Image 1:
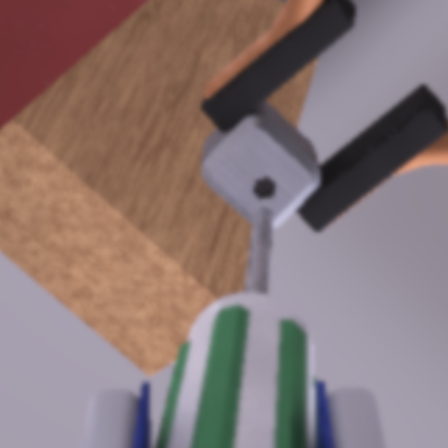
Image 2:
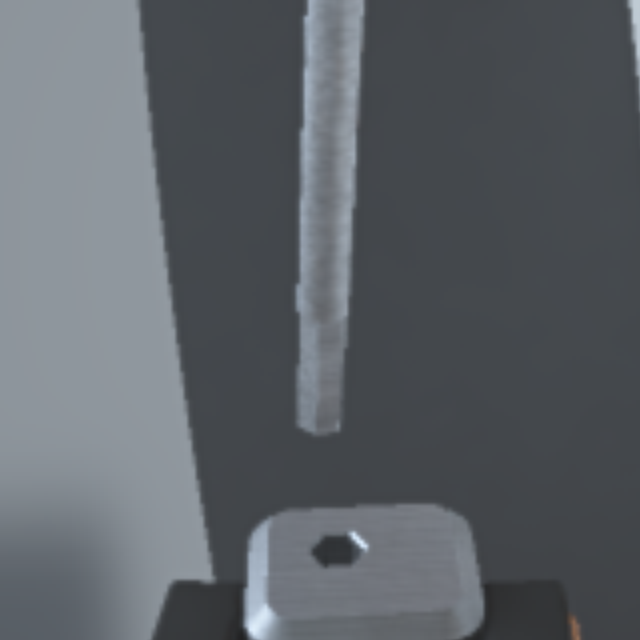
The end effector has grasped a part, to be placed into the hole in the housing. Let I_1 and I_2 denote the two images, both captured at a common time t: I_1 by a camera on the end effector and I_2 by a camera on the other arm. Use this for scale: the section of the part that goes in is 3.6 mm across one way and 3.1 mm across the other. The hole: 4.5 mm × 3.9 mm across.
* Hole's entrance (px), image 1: (264,188)
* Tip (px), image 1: (264,215)
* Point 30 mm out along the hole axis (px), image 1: (268,244)
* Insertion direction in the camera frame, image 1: [-0.01, -0.23, 0.97]
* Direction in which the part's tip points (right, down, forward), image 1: [0.04, -0.18, 0.98]
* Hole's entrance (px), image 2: (337,548)
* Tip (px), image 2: (320,423)
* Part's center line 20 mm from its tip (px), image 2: (327,182)
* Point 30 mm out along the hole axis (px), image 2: (317,213)
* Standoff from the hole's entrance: 12 mm
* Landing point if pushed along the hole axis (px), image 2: (328,539)
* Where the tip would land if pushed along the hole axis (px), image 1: (262,195)
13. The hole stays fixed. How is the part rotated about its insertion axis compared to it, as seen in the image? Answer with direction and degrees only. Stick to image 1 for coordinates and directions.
counterclockwise 20 degrees
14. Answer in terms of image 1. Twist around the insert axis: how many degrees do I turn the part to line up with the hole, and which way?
20°, clockwise
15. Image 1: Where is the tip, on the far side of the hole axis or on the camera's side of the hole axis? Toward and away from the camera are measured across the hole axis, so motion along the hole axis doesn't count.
Far side
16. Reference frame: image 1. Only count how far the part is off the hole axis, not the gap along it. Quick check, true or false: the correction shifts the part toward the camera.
True
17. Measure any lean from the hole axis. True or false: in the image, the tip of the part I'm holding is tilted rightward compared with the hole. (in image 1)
True
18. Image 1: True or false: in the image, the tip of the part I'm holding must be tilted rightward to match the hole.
False
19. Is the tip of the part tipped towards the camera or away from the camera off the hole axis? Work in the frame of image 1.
Away
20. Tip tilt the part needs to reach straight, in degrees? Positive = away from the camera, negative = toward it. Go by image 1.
-3°
